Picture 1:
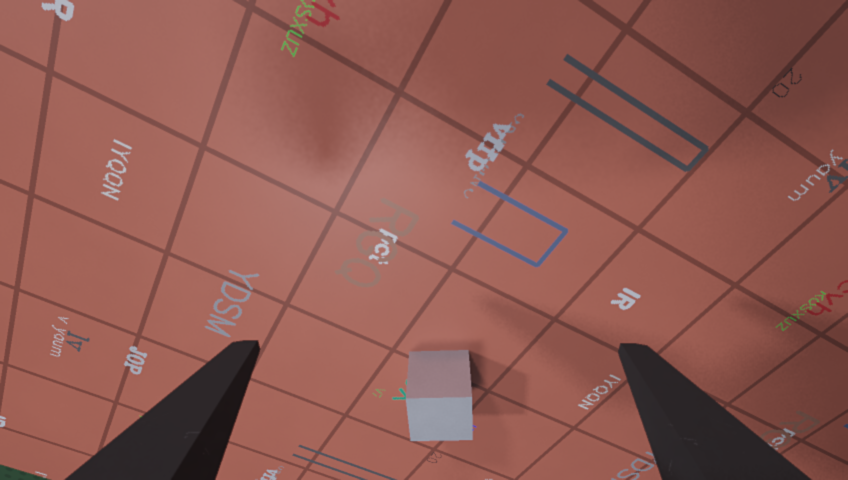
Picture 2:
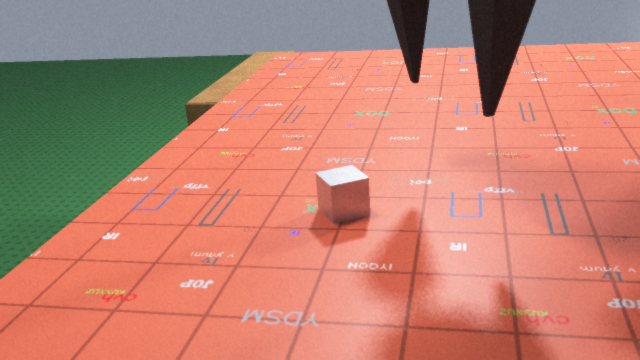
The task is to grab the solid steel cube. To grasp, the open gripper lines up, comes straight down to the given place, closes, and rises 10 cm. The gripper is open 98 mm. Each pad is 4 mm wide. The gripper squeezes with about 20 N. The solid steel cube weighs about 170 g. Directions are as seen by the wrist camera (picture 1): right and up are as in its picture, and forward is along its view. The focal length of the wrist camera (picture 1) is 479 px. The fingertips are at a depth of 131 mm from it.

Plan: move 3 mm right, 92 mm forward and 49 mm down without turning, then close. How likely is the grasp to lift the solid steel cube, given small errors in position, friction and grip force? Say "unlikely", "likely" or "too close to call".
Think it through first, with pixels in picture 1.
Open fingertips: (332, 405) and (543, 407)
Their height above the table: 15 mm
Way in: clear.
The fingers overlap it by 13 mm from their tips.
Width at the pads: 27 mm
Once gripped, the pads press on it head-on.
Weight: about 170 g
Center of mass: (440, 394), 7 mm horizontally from the middle of where it's gripped
The pads can hold that.
Answer: likely

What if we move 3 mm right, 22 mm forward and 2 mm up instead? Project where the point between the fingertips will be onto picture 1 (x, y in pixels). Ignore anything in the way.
(444, 324)

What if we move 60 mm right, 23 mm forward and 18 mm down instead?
(623, 386)

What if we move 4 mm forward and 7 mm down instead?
(436, 368)

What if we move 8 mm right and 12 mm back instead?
(471, 356)

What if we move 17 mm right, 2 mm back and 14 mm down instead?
(499, 398)

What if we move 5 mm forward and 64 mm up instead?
(436, 115)
